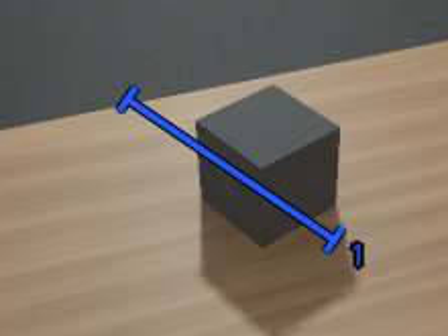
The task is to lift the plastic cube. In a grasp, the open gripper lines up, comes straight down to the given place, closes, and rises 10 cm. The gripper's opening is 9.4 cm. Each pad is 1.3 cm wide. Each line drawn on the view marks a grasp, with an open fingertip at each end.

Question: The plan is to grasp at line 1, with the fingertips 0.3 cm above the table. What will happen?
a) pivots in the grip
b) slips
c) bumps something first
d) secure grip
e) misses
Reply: d
